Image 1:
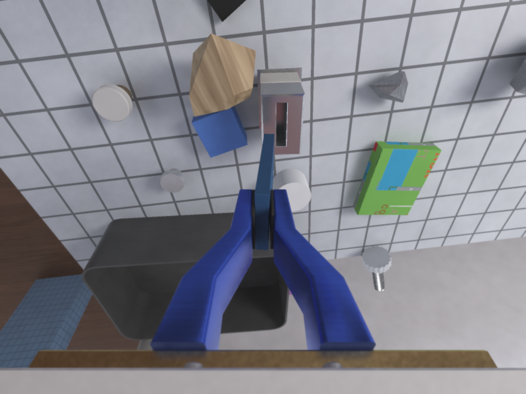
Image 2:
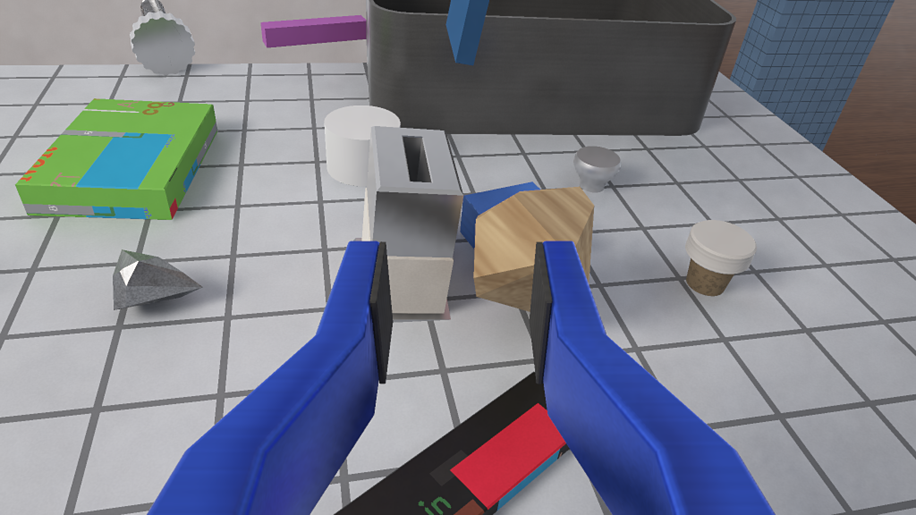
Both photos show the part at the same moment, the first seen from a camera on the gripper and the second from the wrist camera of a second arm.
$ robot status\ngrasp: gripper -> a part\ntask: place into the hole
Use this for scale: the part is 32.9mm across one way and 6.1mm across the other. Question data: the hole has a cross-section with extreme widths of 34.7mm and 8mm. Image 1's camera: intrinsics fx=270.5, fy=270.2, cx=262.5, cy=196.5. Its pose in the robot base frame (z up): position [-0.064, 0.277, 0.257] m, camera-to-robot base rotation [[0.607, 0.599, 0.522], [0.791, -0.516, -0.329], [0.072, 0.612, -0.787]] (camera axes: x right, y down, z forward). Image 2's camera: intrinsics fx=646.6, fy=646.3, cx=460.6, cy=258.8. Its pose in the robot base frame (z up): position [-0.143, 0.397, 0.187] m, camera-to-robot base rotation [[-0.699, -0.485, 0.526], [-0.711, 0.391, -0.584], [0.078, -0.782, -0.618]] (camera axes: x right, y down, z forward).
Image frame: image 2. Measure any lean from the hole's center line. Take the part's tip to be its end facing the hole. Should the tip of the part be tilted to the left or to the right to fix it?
The tip should be tilted to the right.
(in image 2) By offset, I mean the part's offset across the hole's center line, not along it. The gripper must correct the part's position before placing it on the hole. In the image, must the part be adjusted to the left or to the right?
To the left
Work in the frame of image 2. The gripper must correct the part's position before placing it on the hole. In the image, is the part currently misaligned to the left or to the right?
To the right
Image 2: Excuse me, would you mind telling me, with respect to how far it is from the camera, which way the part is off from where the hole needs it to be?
Too far from the camera
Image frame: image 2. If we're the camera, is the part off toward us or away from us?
away from us
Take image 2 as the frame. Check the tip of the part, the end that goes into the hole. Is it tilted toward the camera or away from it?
Away from it
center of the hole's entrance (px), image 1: (281, 125)
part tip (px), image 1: (268, 158)
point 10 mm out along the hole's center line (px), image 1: (282, 131)
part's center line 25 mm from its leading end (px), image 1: (266, 178)
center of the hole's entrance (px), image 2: (416, 157)
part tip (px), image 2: (458, 44)
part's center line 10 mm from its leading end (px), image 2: (465, 16)
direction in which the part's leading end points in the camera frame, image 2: [-0.22, 0.75, 0.62]
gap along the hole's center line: 45 mm
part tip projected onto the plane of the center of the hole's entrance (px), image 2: (442, 156)
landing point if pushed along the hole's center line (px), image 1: (267, 128)
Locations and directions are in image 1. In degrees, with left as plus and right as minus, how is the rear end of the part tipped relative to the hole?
+4°
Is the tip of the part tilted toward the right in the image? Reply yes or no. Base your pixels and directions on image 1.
yes
